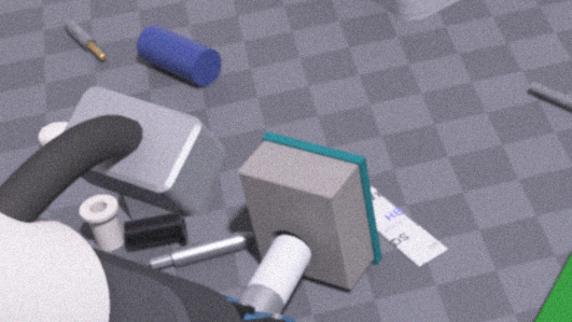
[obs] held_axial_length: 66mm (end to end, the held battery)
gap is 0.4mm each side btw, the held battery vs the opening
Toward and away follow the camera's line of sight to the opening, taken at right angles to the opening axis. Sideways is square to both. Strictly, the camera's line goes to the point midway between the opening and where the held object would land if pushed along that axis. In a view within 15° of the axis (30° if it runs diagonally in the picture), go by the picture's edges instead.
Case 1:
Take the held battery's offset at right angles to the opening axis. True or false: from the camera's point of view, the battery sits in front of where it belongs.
True

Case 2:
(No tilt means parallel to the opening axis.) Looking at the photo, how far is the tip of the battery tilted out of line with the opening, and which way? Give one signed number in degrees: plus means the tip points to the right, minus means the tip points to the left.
-7°

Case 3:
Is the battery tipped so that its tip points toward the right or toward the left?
Its tip points toward the left.
